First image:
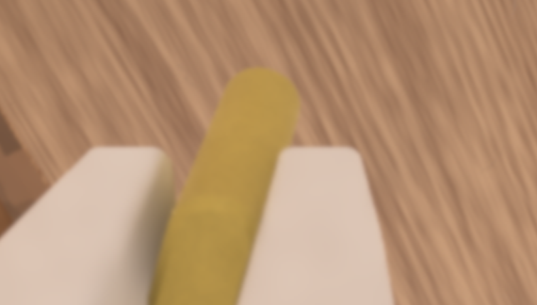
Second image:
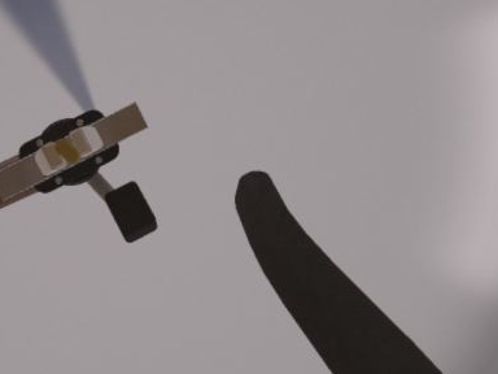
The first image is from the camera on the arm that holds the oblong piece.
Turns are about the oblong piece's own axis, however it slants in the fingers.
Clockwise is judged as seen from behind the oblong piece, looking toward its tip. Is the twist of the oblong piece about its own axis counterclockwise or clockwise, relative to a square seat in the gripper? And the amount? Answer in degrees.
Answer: 19° clockwise
